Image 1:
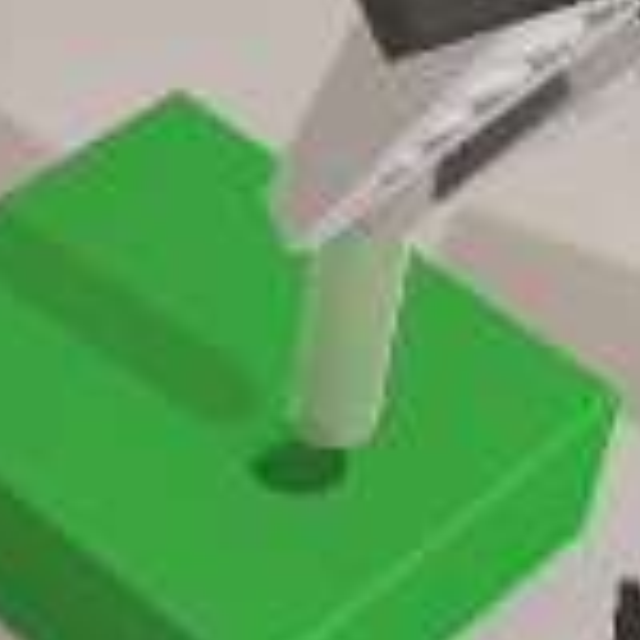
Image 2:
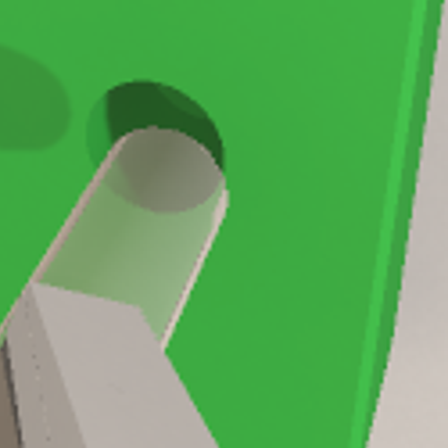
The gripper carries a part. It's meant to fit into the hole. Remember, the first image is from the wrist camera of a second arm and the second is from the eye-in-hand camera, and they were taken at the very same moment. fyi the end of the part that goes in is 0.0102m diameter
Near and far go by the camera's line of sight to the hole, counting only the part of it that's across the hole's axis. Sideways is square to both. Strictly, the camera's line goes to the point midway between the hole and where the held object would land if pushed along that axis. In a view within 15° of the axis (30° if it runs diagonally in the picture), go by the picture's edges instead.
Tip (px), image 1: [331, 419]
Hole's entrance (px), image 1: [295, 456]
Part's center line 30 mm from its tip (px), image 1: [364, 234]
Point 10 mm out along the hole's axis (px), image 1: [305, 398]
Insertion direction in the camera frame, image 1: [-0.05, 0.76, 0.65]
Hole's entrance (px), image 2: [153, 147]
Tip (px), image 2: [167, 180]
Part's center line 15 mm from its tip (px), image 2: [118, 273]
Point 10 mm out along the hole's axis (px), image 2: [121, 199]
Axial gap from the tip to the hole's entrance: 7.7 mm
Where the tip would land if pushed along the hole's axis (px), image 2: [190, 141]
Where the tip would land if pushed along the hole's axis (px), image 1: [323, 464]

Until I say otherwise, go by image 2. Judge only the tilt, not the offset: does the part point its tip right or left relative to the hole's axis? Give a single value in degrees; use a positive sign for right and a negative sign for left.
-1

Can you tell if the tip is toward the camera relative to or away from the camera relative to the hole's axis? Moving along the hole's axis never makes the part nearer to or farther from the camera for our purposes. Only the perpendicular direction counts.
Toward

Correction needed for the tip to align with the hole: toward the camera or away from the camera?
Away
